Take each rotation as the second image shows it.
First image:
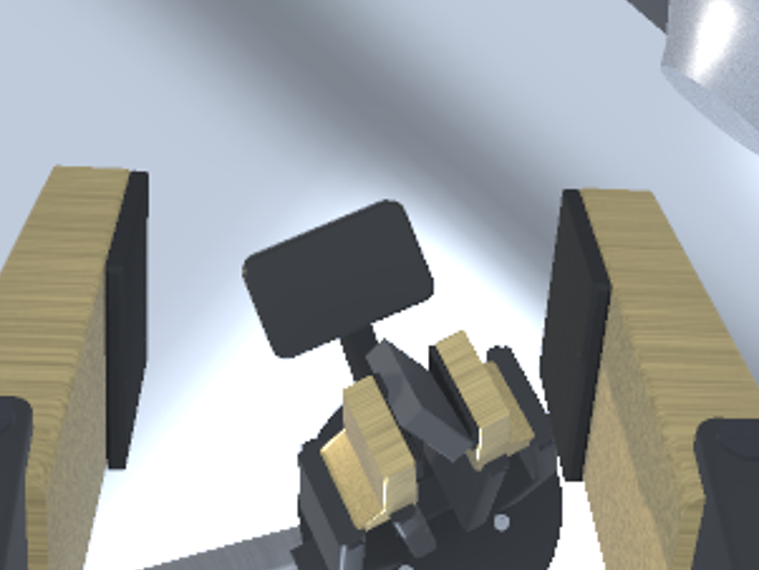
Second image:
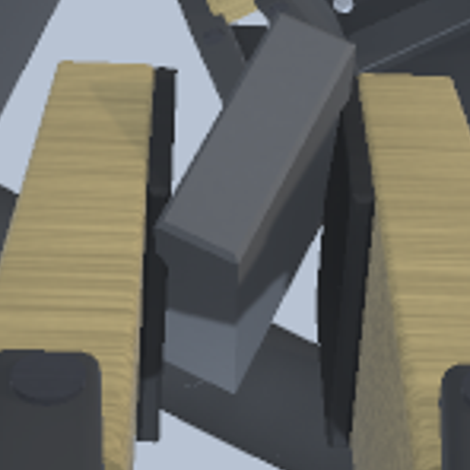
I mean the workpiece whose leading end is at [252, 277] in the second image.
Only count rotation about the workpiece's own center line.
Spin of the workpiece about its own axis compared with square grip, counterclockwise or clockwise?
clockwise
